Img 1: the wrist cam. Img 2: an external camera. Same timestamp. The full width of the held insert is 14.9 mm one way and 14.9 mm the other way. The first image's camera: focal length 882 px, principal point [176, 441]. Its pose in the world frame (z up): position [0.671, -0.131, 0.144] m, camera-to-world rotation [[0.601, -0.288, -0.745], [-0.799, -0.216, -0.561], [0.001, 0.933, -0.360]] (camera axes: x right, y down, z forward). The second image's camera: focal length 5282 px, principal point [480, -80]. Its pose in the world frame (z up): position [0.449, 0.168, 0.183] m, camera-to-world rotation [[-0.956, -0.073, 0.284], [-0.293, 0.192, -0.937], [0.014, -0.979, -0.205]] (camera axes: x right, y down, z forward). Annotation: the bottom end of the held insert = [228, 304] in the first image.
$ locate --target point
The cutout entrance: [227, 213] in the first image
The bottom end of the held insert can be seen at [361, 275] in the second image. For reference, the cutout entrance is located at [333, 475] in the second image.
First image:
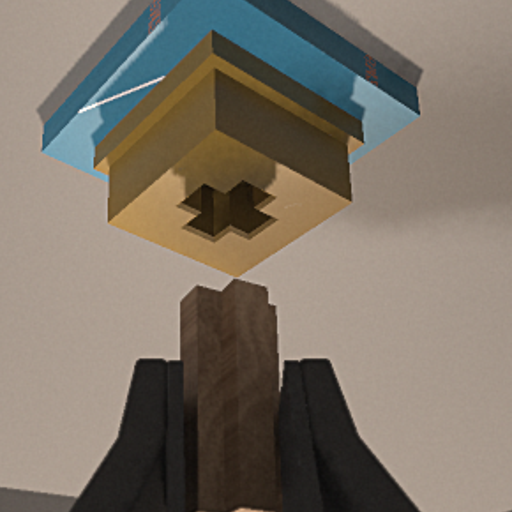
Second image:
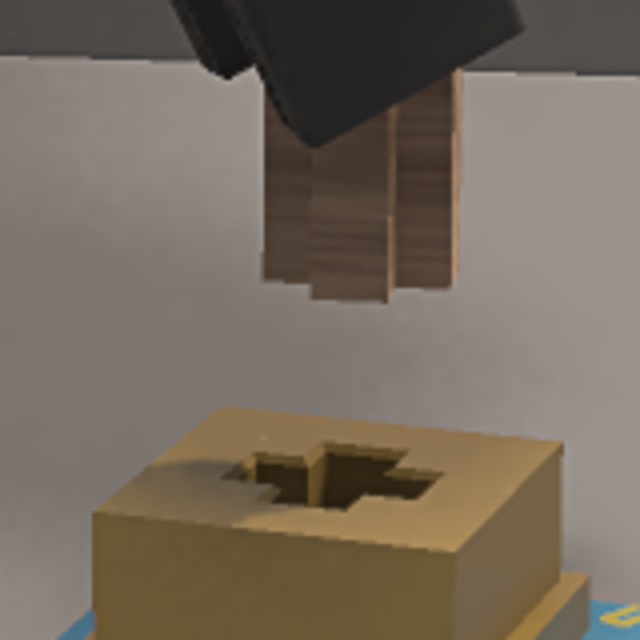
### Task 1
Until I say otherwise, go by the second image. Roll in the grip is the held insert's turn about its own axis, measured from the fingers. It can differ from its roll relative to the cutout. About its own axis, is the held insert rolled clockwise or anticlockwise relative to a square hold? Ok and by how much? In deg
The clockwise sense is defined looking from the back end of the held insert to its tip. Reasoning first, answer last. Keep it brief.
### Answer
Across its tip, its midline runs from [268, 271] to [455, 279]
Square in the fingers, that would run from [272, 283] to [450, 268]
So it's rolled about 26° clockwise
So: 26° clockwise

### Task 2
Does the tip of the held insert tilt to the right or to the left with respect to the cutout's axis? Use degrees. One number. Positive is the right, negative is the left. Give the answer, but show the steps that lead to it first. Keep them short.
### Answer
Tip at [361, 275]
10 mm back along its center line: [363, 153]
If it were straight, that would be at [363, 152]
The difference has a component of 0.0 px to the left
At about 12.73 px/mm, that's 0.0 / 12.73 = 0.0 mm
Its back end leans asin(0.0 / 10) = 0° that way
So: 0

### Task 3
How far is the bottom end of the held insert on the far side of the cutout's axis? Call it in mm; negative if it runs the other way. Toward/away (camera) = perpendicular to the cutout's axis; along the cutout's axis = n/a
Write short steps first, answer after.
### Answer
The second image: tip at [361, 275], cutout at [333, 475]
The first image: tip at [228, 304], cutout at [227, 213]
Let g be the gap along the axis, d the offset away from the second image's camera, and s the offset to the right in the second image
s ≈ 2.1 mm
In the second image it looks 15.7 mm out along the axis: 0.95 g + 0.31 d = 15.7
In the first image it looks -0.3 mm across the axis (right is positive): 0.92 d - 0.39 s = -0.3
Solving: g = 16.3 mm, d = 0.6 mm
So: 0.6

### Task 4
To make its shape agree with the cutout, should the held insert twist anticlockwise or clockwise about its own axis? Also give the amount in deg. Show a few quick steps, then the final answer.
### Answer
Across its tip, its midline runs from [268, 271] to [455, 279]
Matched to the cutout, that would run from [272, 267] to [451, 284]
So it's rolled about 11° anticlockwise
So: 11° clockwise
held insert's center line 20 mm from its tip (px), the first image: [230, 415]
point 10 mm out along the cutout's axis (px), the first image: [229, 263]
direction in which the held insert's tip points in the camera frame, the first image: [0.00, -0.93, 0.36]
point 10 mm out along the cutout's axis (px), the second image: [334, 354]
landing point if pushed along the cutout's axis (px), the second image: [359, 473]
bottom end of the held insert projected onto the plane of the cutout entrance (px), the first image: [226, 220]
